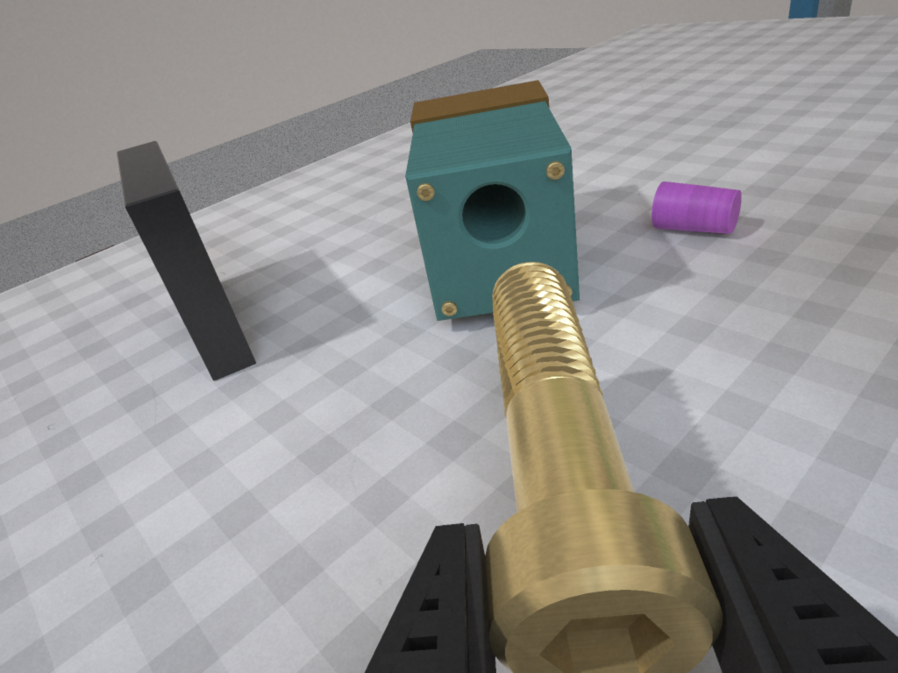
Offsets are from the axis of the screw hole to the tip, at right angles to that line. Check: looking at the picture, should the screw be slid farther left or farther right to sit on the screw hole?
Farther left

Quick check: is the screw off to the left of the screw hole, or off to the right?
It's off to the right.

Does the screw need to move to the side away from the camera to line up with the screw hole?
No

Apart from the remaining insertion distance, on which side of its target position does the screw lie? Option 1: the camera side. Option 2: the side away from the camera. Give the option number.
2

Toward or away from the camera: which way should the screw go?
Toward the camera
